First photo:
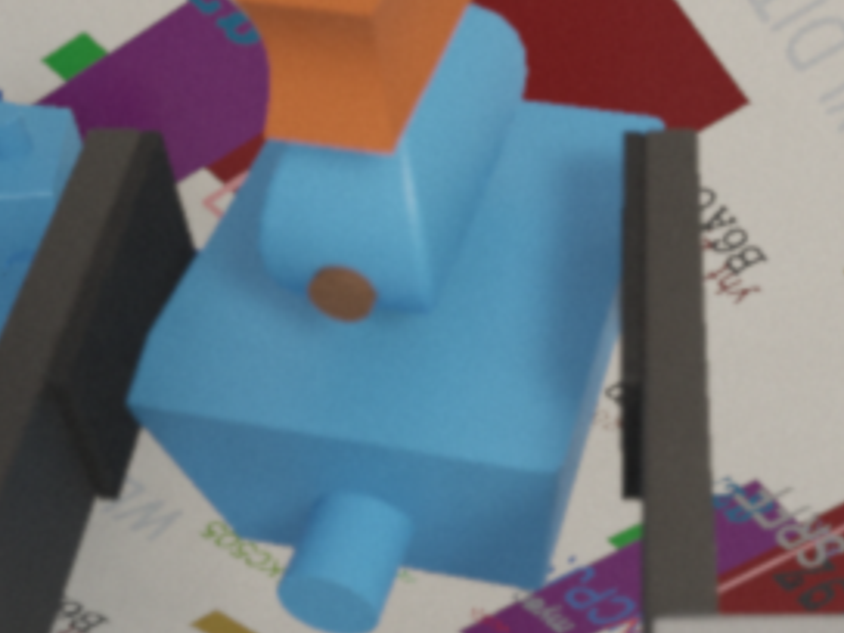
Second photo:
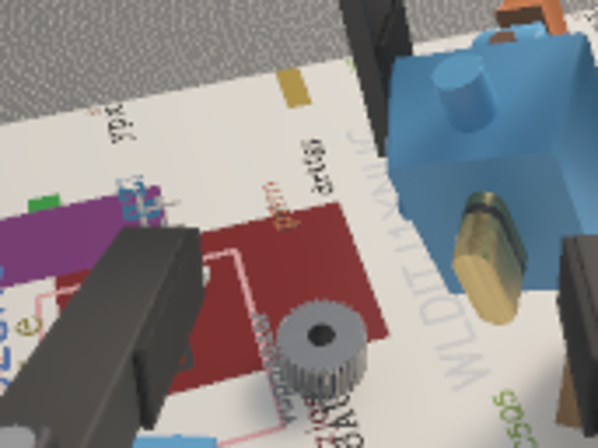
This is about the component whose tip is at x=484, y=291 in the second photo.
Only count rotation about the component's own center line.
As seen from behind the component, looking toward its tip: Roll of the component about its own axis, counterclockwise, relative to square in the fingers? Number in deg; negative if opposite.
-11.4

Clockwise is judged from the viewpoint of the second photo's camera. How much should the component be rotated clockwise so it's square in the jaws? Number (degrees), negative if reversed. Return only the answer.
+11.4

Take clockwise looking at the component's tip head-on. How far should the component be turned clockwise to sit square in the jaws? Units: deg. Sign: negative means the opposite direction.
+11.4
